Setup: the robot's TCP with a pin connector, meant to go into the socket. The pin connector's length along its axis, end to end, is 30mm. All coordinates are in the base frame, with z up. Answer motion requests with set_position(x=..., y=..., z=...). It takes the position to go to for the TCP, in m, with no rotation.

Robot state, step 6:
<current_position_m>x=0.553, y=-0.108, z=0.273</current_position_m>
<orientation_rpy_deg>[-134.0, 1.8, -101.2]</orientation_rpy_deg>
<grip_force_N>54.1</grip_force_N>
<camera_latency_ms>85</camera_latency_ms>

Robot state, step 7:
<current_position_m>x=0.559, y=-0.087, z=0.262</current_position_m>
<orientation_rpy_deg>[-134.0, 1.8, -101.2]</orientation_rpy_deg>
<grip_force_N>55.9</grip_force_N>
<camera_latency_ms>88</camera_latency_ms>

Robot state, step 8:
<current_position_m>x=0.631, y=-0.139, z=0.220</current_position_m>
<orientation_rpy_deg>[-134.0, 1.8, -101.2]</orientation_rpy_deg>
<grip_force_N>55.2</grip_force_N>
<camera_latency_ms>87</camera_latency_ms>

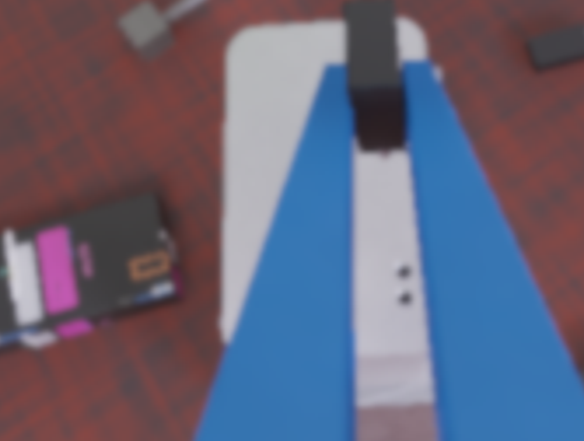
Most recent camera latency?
87 ms
